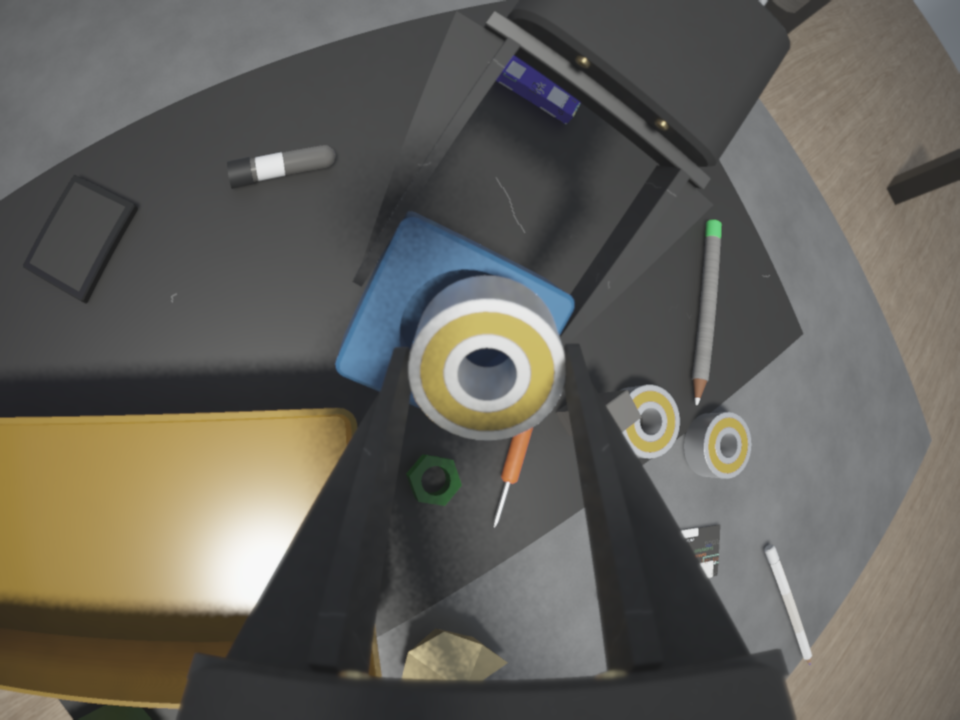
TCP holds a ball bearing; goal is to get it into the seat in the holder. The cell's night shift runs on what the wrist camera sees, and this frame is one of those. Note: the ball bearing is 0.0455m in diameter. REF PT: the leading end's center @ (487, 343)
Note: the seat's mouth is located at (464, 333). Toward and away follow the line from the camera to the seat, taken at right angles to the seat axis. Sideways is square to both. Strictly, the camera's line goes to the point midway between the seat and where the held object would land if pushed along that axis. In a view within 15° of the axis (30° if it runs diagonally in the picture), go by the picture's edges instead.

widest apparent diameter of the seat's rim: 130 px
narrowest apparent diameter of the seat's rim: 123 px
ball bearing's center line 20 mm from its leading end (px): (487, 371)
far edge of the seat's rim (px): (491, 387)
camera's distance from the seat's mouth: 18.7 cm
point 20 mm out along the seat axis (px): (472, 352)
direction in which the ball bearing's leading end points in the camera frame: [0.01, -0.43, 0.90]
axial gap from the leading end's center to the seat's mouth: 16.0 mm
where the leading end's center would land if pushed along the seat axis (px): (479, 329)

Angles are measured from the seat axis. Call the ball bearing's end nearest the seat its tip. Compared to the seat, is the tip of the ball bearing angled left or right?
Right.

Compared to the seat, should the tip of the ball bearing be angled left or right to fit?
Left.

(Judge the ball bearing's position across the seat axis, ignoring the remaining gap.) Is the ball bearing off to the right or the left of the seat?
It's off to the right.

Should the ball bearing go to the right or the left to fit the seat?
It should go to the left.
